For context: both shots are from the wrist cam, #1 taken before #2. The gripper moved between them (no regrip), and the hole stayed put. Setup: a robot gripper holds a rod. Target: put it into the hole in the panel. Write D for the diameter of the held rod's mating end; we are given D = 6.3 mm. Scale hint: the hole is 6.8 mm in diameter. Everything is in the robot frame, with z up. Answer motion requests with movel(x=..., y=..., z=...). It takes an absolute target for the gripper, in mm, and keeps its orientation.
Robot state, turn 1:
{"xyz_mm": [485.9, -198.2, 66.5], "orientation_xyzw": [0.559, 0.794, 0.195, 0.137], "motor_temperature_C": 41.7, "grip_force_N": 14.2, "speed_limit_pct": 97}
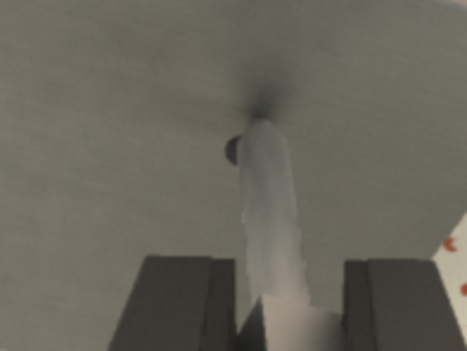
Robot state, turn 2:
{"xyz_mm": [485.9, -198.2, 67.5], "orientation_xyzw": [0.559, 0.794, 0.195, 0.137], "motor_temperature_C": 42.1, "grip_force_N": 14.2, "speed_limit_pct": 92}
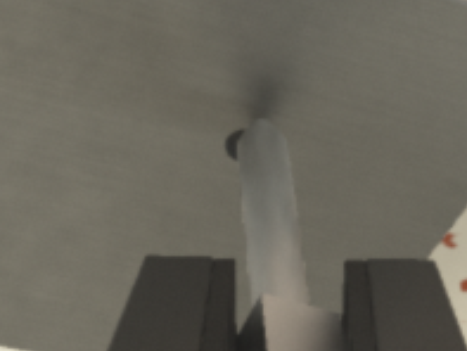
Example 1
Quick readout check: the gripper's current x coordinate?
485.9
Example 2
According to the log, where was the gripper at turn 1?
[485.9, -198.2, 66.5]
